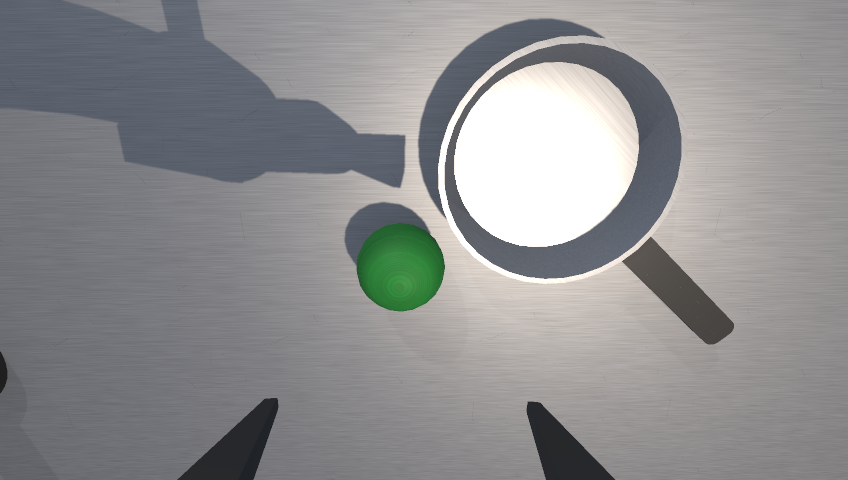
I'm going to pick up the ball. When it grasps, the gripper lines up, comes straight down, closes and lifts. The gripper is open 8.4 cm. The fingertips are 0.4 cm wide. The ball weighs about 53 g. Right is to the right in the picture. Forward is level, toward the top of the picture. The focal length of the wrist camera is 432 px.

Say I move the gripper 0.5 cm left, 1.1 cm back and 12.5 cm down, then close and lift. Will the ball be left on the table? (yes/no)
no
